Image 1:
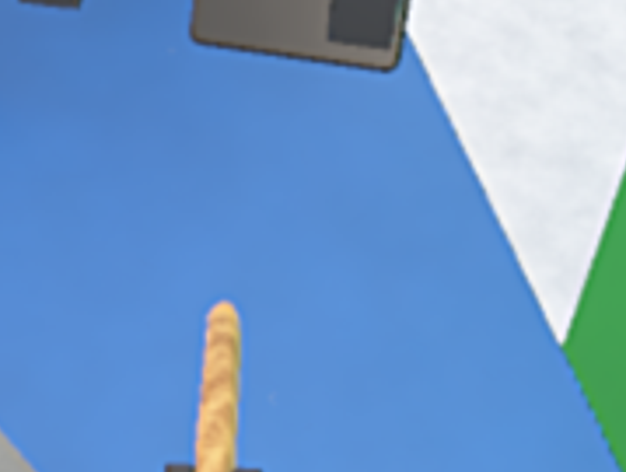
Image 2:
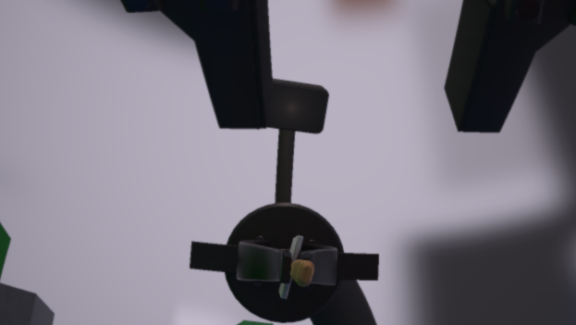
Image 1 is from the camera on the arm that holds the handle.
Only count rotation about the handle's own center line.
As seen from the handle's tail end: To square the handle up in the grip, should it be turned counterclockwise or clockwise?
clockwise
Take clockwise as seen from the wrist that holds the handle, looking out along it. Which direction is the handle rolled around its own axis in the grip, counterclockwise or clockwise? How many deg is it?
counterclockwise, 12°
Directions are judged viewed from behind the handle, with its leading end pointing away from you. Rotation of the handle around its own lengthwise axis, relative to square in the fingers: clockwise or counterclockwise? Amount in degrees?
counterclockwise, 12°
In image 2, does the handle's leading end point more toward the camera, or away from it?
toward
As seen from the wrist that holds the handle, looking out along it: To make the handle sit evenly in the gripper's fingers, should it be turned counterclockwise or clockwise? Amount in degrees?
clockwise, 12°
